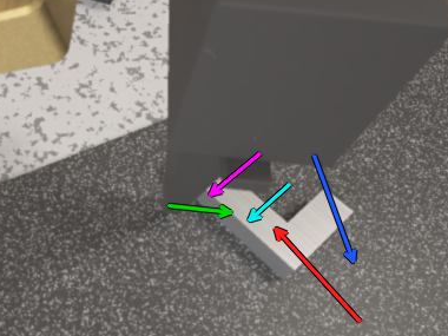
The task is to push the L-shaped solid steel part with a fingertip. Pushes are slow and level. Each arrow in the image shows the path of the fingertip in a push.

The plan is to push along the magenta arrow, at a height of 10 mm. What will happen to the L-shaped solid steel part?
It slides, and turns counterclockwise by about 25° (seen from above).
